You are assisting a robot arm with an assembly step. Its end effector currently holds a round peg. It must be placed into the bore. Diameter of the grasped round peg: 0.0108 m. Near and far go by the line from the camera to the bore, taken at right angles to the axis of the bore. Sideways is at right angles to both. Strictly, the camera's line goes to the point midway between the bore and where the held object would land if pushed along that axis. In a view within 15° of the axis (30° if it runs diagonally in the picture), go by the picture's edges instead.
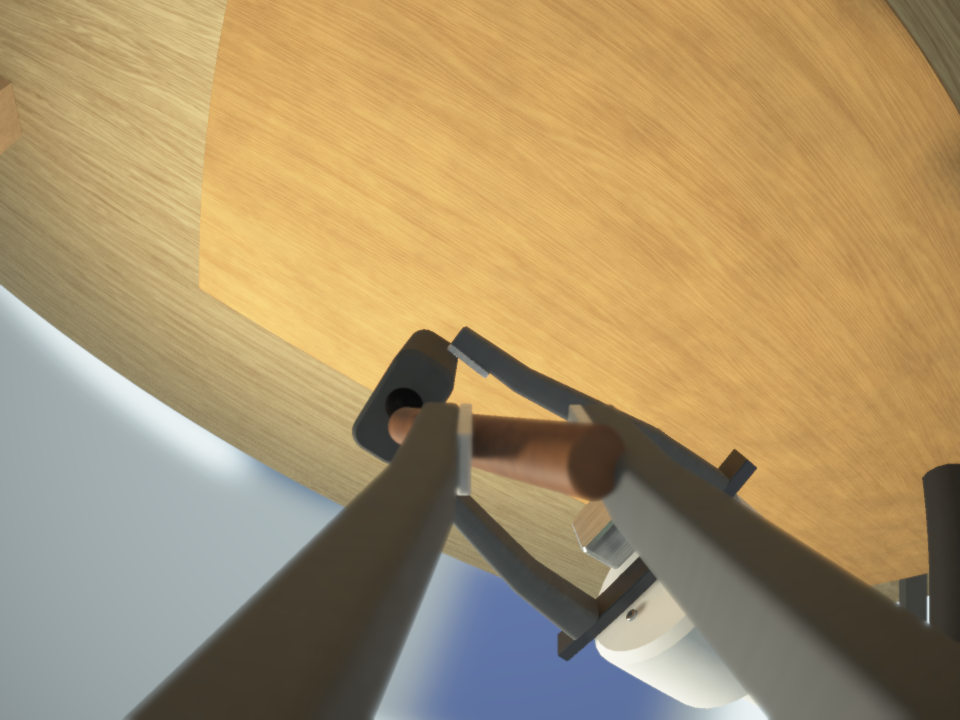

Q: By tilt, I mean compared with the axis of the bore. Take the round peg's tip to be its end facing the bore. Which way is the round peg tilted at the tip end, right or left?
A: Left
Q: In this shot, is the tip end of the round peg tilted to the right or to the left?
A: It's tilted to the left.
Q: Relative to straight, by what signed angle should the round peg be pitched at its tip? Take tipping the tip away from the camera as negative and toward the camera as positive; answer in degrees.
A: +24.5°
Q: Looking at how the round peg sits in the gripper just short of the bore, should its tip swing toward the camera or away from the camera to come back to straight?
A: Its tip should swing 24.5° toward the camera.
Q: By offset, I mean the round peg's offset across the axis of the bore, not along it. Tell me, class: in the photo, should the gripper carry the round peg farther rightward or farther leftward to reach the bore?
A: It should carry it farther leftward.
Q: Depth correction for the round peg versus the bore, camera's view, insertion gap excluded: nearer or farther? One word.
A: nearer
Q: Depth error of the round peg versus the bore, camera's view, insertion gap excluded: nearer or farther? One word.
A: farther
